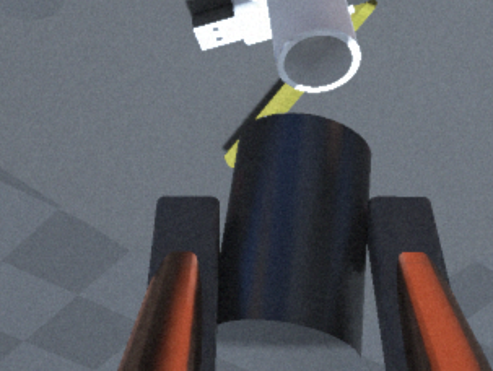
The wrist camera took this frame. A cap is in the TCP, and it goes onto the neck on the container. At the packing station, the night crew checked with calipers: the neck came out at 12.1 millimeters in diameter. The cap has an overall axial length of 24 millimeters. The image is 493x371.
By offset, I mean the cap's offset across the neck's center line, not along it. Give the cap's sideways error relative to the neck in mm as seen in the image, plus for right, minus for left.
-4.0 mm

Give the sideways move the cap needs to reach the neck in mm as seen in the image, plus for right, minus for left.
+4.0 mm

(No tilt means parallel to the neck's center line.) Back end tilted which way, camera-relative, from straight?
Away from the camera.

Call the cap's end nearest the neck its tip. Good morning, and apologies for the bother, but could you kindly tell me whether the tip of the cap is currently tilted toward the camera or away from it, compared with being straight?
Toward

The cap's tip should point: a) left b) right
a

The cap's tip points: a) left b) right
b
